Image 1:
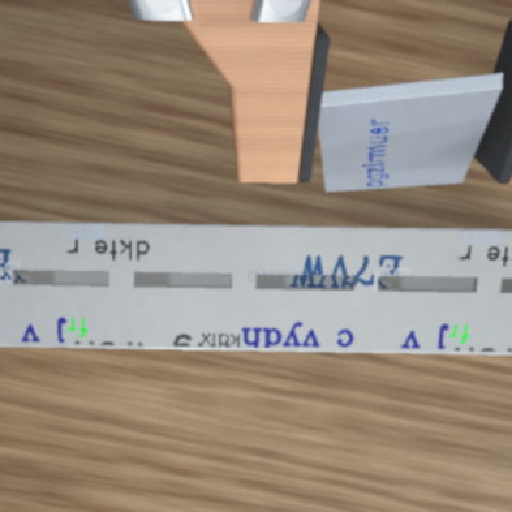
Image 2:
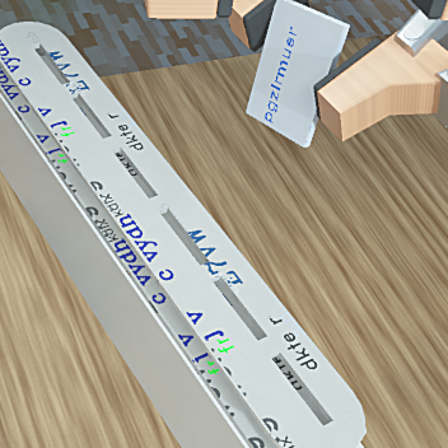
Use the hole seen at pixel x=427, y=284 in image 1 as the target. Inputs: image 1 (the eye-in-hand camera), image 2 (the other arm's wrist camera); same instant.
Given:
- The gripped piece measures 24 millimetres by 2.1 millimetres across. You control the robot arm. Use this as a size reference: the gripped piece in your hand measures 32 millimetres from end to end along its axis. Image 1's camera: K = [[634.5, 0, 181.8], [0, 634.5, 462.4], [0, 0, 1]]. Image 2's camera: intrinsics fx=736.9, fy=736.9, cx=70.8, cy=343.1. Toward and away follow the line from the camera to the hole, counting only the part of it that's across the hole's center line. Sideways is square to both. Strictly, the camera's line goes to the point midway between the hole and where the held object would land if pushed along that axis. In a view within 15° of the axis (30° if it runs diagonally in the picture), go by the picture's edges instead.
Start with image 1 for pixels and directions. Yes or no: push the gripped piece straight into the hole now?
No. Tilt the gripped piece's back end 15° toward the bottom of the picture and 11° further from the camera, pivoting on its leading end. Shift the gripped piece 22.9 mm toward the bottom of the picture and 18.5 mm further from the camera. Then push it straight in.

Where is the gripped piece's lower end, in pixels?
[392, 182]

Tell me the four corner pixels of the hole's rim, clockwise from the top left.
[379, 275], [478, 277], [476, 292], [377, 291]

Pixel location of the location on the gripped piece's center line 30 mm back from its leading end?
[405, 97]

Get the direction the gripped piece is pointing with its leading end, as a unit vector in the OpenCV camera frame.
[0.26, -0.03, 0.97]

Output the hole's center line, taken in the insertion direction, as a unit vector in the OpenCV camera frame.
[0.01, -0.22, 0.98]

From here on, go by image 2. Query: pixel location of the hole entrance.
[238, 307]

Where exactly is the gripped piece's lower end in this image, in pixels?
[276, 129]

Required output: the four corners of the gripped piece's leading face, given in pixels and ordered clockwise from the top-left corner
[245, 113], [251, 112], [308, 146], [303, 147]

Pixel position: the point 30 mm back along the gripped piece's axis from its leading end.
[309, 18]

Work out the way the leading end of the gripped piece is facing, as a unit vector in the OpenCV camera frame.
[-0.11, 0.77, 0.63]

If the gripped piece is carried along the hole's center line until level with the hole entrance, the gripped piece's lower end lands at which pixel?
[232, 235]

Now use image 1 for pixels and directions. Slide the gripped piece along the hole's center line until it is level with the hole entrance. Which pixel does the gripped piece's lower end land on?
[335, 220]

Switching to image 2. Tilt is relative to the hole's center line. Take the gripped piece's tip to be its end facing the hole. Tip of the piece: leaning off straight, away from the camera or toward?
Toward

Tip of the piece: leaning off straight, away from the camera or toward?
Toward
